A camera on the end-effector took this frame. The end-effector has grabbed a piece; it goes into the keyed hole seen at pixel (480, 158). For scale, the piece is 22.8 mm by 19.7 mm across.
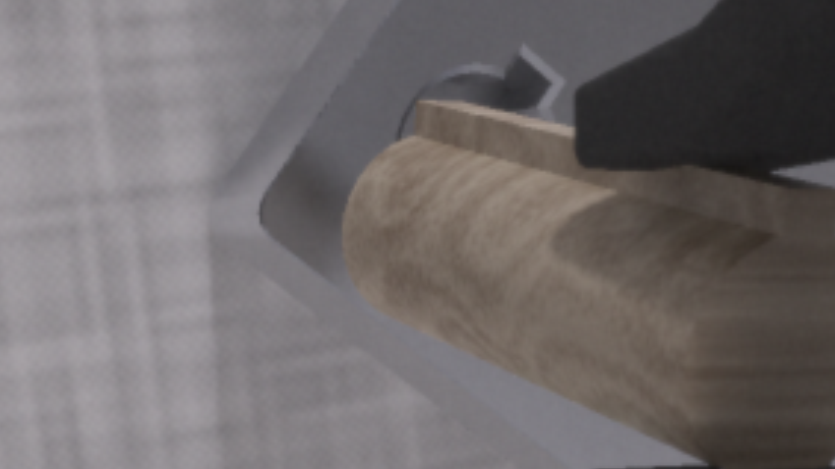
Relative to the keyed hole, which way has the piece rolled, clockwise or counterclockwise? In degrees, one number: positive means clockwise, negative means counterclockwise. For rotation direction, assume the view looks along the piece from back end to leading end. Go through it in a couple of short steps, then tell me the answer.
Across its leading end, its midline runs from [419, 338] to [437, 117]
Matched to the keyed hole, that would run from [363, 319] to [493, 139]
So it's rolled about 36° counterclockwise
Answer: -36
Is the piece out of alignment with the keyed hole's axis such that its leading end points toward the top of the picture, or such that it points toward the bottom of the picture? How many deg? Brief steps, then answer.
Leading end at [428, 229]
50 mm back along its center line: [721, 334]
If it were straight, that would be at [689, 228]
The difference has a component of 108.8 px toward the bottom of the picture
At about 12.7 px/mm, that's 108.8 / 12.7 = 8.6 mm
Its back end leans asin(8.6 / 50) = 10° that way, so its leading end points toward the top of the picture
Answer: 10° up
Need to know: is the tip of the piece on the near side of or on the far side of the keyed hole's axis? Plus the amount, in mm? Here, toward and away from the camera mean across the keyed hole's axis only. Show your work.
Leading end at [428, 229], keyed hole at [480, 158]
Gap along the axis ≈ 23.4 mm
Pushed straight in, it lands at [344, 229]
Its miss has a component of 138.5 px to the near side
Scale that way ≈ 7.98 px/mm
Offset = 138.5 / 7.98 = 17.4 mm
Answer: 17.4 mm to the near side
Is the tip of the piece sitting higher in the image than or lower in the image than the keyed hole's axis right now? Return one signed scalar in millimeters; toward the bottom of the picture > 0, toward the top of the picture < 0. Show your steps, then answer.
Leading end at [428, 229], keyed hole at [480, 158]
Gap along the axis ≈ 23.4 mm
Pushed straight in, it lands at [344, 229]
Its miss has a component of 64.5 px toward the bottom of the picture
Scale that way ≈ 8.79 px/mm
Offset = 64.5 / 8.79 = 7.3 mm
Answer: +7.3
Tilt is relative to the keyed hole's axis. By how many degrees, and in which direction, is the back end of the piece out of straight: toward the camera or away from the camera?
4°, away from the camera
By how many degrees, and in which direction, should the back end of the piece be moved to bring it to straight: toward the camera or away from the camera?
4°, toward the camera
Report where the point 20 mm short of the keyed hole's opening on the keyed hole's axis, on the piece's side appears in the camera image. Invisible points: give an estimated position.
[561, 151]
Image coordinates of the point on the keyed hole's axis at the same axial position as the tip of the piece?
[576, 150]
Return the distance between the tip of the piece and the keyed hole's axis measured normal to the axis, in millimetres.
18.8
